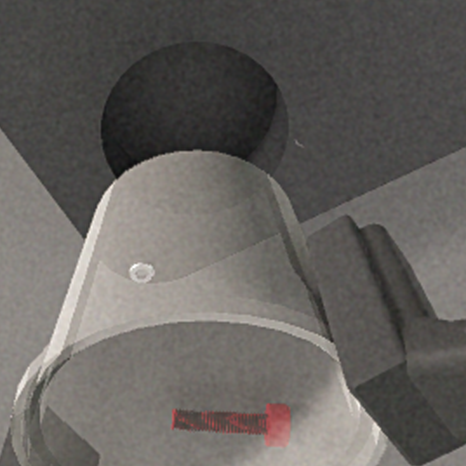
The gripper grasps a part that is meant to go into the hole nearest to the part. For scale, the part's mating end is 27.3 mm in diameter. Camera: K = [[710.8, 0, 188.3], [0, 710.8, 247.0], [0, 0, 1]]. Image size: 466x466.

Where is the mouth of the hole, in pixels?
[195, 134]

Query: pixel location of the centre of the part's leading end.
[194, 236]

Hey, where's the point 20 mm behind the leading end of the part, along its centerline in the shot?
[197, 348]

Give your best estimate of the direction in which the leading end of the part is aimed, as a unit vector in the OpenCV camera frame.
[-0.01, -0.64, 0.77]

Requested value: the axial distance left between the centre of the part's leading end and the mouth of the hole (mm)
22.6

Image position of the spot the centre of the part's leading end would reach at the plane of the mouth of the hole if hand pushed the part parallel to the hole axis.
[187, 160]

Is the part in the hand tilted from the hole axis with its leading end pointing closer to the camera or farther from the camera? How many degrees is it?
6° closer

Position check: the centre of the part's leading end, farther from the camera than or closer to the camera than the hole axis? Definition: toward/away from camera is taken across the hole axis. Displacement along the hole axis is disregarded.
farther

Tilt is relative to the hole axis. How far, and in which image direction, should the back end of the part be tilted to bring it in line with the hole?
3° to the right

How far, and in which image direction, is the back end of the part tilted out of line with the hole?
3° to the left
